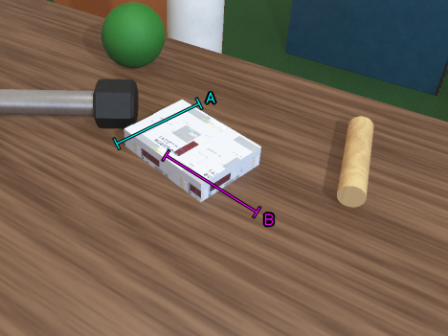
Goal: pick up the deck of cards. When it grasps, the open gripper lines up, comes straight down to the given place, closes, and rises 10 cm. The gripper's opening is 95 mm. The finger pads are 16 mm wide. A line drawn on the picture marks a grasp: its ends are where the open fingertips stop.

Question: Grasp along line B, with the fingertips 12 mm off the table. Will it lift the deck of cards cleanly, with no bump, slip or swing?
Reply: No
